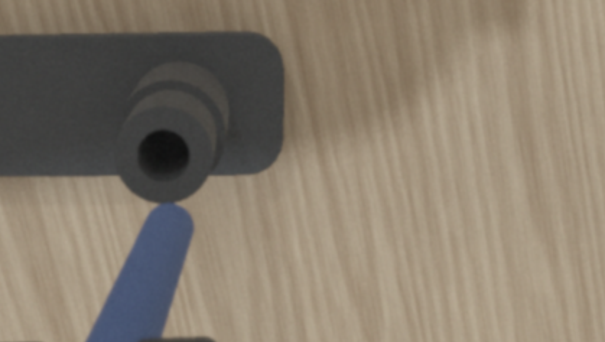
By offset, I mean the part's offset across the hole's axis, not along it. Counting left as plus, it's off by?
-2 mm

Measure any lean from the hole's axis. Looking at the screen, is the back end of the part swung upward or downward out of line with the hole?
upward

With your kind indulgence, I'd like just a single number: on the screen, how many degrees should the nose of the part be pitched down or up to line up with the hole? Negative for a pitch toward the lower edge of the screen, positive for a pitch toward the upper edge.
+1.7°

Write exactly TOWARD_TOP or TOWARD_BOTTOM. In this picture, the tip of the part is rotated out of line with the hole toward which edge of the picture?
TOWARD_BOTTOM

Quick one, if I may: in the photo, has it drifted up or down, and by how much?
Down, 12 mm

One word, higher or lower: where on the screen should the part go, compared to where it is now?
higher

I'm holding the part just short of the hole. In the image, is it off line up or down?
down
